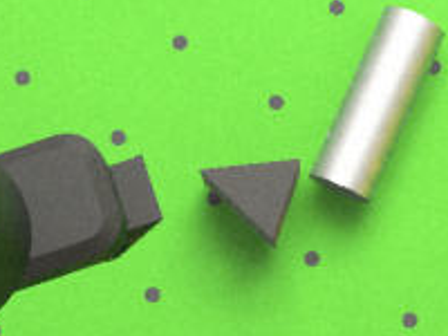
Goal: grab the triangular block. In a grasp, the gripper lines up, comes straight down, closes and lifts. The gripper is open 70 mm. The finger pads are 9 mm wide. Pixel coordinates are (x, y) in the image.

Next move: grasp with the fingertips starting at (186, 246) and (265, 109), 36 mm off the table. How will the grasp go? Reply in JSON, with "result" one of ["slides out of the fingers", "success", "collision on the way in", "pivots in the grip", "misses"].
{"result": "success"}
